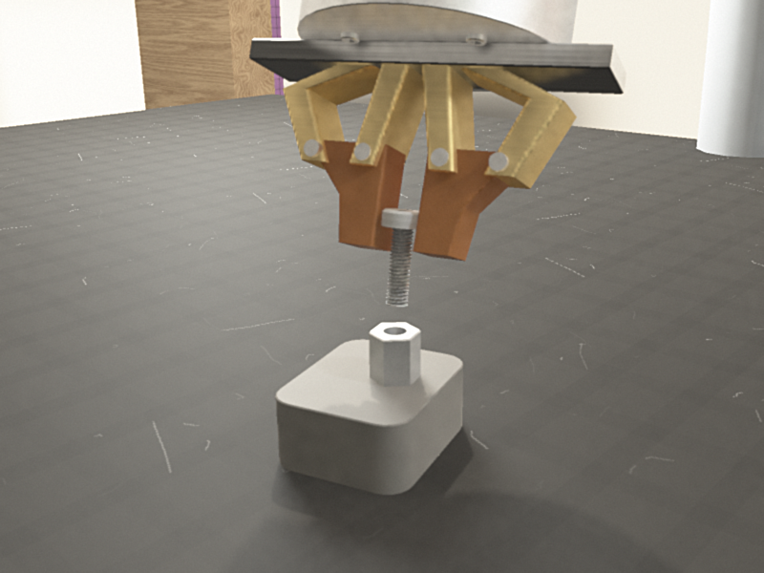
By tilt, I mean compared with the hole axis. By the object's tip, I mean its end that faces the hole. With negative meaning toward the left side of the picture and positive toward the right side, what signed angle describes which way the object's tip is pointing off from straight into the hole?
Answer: -5°
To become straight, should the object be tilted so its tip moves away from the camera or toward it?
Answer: It should be tilted so its tip moves away from the camera.
